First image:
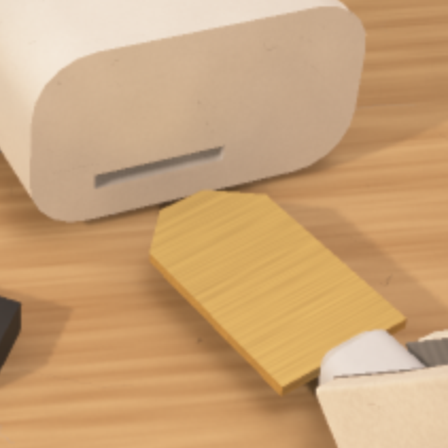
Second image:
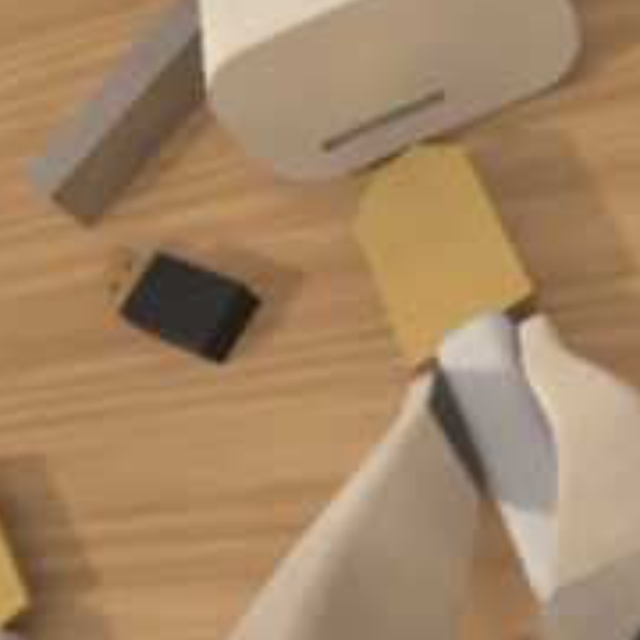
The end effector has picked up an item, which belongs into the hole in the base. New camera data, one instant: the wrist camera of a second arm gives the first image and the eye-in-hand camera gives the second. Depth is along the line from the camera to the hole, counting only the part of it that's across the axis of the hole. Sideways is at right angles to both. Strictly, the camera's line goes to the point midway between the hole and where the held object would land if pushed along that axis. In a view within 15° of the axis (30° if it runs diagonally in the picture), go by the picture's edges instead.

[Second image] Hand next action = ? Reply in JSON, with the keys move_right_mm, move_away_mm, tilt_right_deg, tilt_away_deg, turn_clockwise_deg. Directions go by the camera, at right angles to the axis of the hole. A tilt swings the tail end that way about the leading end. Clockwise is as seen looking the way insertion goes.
{"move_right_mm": -1.2, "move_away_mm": -2.0, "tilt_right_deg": -10, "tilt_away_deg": 2, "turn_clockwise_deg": 6}

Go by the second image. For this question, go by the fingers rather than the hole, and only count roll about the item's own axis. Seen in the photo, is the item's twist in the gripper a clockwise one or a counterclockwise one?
It's a counterclockwise twist.

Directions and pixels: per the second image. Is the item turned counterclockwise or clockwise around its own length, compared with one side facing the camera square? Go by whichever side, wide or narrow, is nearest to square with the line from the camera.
Counterclockwise
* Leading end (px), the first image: (181, 202)
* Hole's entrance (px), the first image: (159, 167)
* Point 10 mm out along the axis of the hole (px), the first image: (184, 199)
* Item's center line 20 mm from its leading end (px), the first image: (251, 268)
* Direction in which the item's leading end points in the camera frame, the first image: [-0.47, -0.49, 0.73]
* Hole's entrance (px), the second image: (383, 122)
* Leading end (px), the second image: (397, 159)
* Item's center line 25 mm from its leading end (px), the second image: (438, 254)
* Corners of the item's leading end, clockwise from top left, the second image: (375, 172), (415, 144), (418, 147), (378, 175)
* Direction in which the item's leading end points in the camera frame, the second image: [-0.35, -0.79, 0.50]
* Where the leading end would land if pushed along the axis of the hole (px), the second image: (391, 128)
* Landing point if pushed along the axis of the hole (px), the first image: (161, 176)
